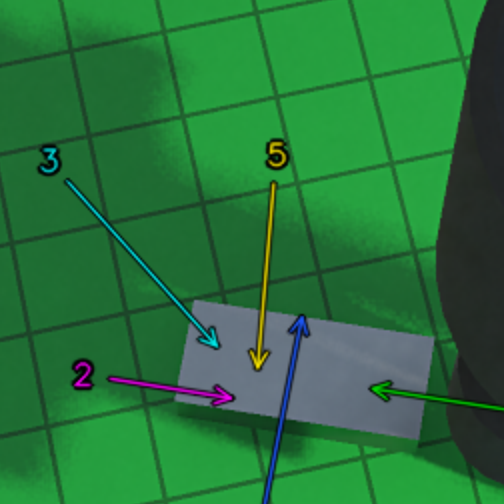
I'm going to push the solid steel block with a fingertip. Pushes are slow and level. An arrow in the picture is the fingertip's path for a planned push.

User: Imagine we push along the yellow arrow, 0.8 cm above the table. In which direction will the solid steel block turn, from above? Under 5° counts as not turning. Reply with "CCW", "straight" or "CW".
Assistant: CCW
